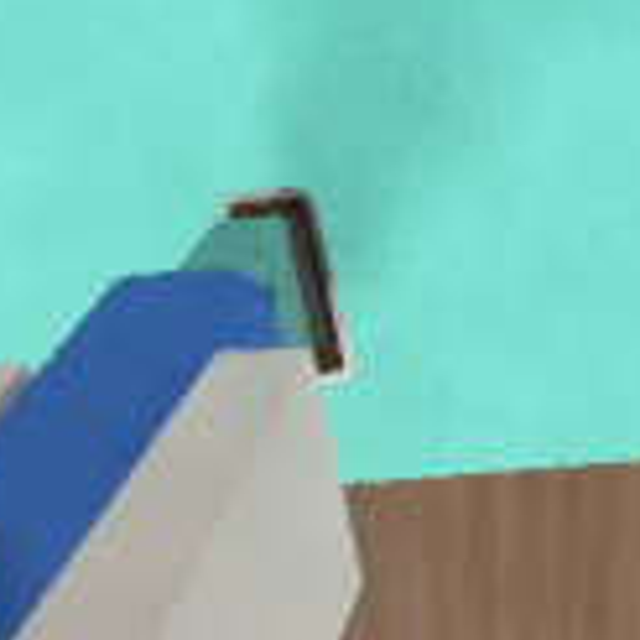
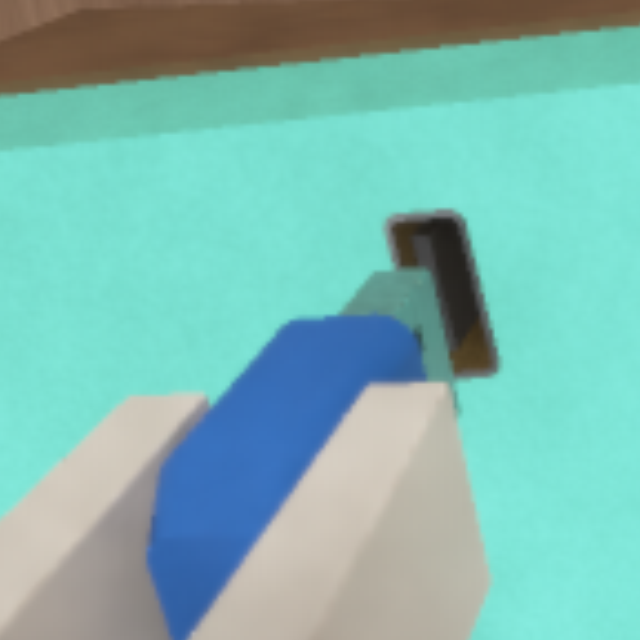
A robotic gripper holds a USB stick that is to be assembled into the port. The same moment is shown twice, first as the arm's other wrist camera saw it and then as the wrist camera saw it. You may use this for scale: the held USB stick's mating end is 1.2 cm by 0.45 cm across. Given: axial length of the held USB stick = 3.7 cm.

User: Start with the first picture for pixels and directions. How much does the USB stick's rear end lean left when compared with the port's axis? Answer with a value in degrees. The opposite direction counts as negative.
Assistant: 0

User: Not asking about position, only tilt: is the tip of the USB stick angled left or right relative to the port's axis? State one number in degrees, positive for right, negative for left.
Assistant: 0

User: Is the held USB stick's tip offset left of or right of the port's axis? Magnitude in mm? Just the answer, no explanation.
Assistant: 0.5 mm right

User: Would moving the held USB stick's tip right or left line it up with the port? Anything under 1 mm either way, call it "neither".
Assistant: neither

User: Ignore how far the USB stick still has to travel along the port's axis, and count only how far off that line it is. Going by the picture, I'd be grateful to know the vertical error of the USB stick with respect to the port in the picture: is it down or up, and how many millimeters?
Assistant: Up, 1.4 mm

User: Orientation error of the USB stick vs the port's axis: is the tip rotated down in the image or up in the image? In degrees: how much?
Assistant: 0 degrees
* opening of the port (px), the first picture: [287, 288]
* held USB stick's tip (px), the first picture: [268, 304]
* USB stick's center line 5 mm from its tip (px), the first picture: [246, 338]
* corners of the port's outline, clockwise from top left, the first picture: [225, 203], [302, 195], [347, 371], [273, 377]
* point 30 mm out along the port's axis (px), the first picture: [133, 516]
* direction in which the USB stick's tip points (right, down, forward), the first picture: [0.07, -0.48, 0.87]
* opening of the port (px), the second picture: [442, 297]
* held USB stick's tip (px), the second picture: [418, 343]
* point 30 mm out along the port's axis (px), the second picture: [310, 486]
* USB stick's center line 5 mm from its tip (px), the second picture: [397, 372]
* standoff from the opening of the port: 5.5 mm
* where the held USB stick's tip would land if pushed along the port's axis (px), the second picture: [438, 313]
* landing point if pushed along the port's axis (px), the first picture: [292, 269]
